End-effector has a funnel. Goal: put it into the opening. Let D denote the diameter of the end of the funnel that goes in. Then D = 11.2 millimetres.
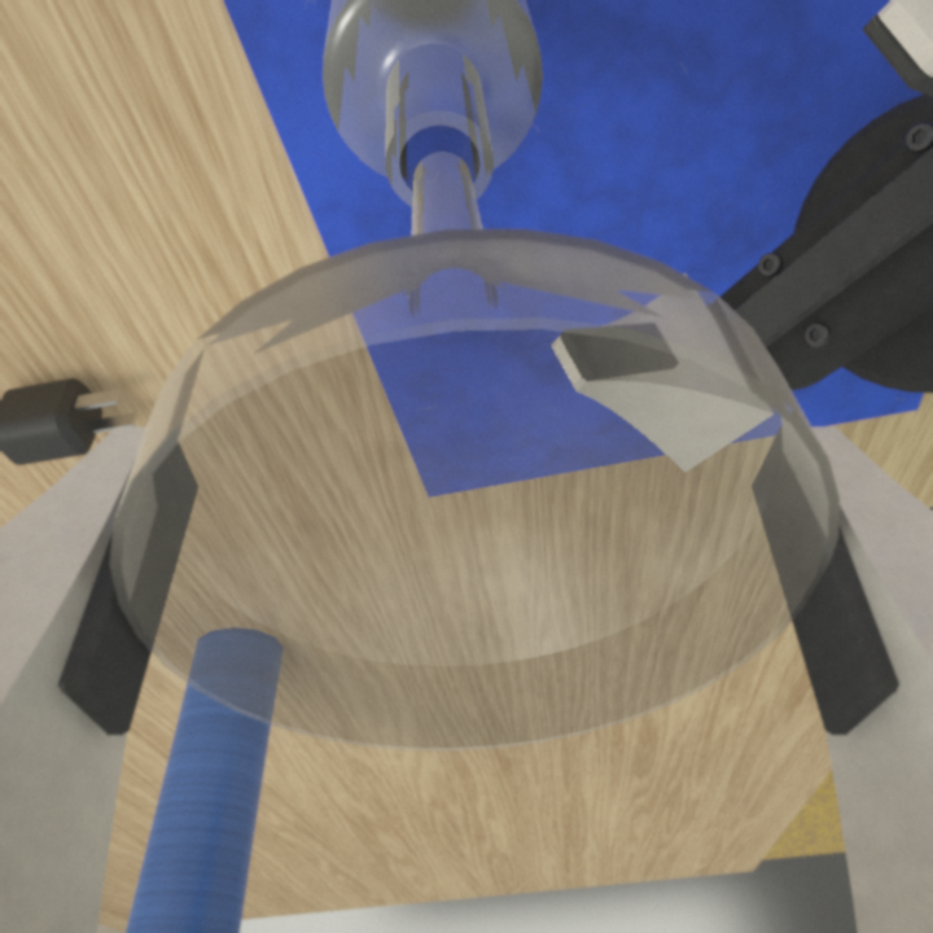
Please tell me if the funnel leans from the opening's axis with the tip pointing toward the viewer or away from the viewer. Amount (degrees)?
4 degrees away

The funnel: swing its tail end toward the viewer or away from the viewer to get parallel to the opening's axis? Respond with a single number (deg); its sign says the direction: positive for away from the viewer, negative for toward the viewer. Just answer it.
4

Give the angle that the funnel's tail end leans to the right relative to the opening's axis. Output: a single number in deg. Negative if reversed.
0

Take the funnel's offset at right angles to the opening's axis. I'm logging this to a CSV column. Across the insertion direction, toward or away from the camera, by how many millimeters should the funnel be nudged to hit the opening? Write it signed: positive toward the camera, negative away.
2.3

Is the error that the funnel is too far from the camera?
Yes
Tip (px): (442, 180)
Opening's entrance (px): (439, 165)
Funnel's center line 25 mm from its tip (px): (450, 265)
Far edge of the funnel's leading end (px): (444, 206)
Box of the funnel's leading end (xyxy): [413, 151, 470, 206]
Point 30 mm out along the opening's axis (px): (448, 283)
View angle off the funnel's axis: 25 degrees
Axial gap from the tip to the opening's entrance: 0.0004 m
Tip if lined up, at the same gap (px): (439, 166)
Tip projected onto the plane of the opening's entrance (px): (442, 178)
